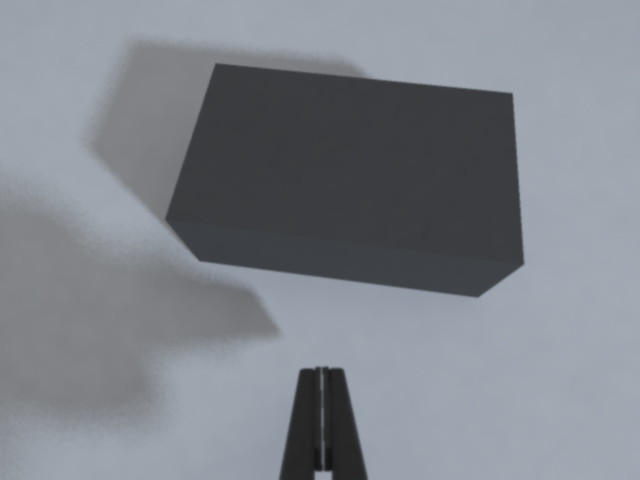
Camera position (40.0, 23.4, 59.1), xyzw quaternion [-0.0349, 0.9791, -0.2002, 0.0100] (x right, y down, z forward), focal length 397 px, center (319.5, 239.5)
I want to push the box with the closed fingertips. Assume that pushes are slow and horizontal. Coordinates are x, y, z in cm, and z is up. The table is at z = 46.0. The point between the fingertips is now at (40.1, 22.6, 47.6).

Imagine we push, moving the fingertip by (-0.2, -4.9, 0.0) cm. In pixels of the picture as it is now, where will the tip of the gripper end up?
(338, 217)

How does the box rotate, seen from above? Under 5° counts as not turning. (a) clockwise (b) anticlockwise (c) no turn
c

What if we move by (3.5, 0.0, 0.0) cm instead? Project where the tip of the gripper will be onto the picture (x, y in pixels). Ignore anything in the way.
(196, 368)
